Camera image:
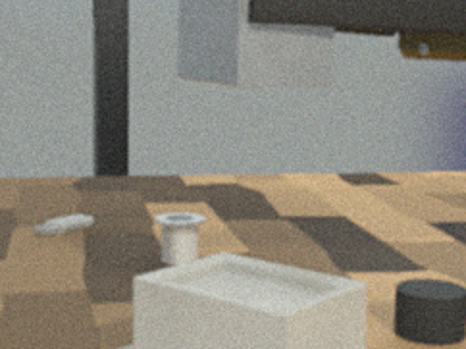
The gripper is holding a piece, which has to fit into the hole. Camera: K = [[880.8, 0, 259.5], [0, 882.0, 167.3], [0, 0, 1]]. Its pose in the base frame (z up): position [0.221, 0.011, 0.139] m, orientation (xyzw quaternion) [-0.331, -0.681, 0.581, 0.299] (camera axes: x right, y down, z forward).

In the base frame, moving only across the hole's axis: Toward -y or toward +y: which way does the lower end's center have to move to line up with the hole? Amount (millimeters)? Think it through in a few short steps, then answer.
Move to the right ≈ 1.4 mm, along [-0.61, 0.79, 0.00]
Move away from the viewer ≈ 8.1 mm, along [-0.79, -0.61, 0.00]
y: 1.4 × 0.79 + 8.1 × -0.61 = -3.8 mm
Answer: -y, 3.8 mm
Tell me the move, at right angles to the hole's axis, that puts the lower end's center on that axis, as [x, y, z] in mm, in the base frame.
[-7.2, -3.8, 0.0]
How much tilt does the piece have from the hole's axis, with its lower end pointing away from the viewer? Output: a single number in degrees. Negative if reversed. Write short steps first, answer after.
If it were straight, the piece would be seen about 87° from end-on
It's seen about 87° from end-on
Its top leans 87 - 87 = 0°
Answer: 0
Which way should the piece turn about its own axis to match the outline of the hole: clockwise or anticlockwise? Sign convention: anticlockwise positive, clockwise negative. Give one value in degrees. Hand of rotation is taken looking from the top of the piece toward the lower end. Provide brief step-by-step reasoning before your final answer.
Across its lower end, its midline runs from (206, 81) to (293, 81)
Matched to the hole, that would run from (220, 83) to (279, 80)
So it's rolled about 27° clockwise
Answer: 27
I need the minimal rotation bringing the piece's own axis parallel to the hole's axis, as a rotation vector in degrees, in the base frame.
[0, 0, 0]
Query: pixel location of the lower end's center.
(251, 81)
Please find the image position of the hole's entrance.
(250, 279)
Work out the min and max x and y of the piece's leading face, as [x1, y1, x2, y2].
[179, 77, 330, 86]
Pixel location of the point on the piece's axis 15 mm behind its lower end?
(252, 40)
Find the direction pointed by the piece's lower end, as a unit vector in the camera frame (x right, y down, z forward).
[-0.02, 0.99, 0.15]
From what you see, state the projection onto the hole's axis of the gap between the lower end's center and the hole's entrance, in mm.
77.6 mm
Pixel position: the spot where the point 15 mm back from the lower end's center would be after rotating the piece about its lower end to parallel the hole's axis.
(252, 40)
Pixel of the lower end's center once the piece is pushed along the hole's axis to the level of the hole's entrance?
(246, 285)
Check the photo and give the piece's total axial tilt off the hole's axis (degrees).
0°
